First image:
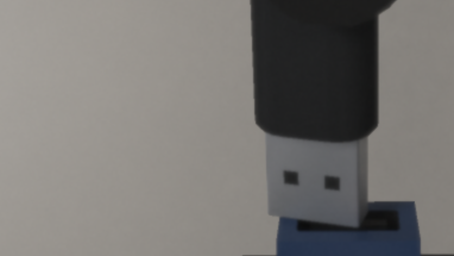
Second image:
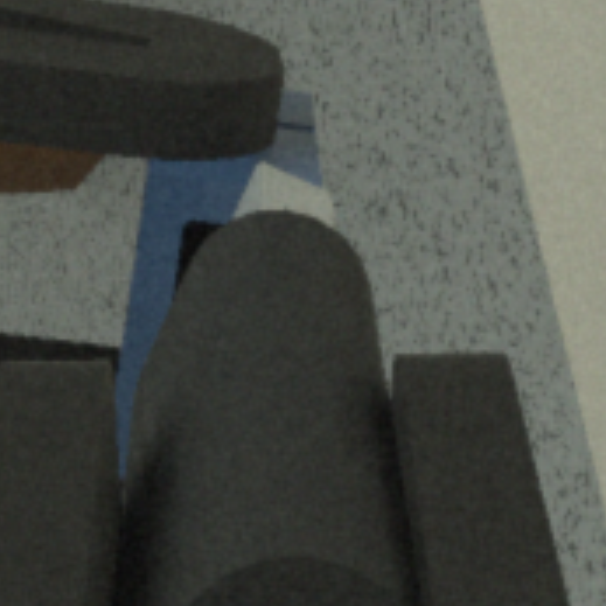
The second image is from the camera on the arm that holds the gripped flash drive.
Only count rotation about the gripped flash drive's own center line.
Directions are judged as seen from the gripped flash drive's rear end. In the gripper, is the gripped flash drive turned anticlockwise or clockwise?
clockwise
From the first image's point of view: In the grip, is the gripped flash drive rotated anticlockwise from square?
no
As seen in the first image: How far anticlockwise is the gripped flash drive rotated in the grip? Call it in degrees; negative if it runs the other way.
-25.6
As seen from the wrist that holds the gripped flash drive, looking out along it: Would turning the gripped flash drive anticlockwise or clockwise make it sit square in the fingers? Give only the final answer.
anticlockwise
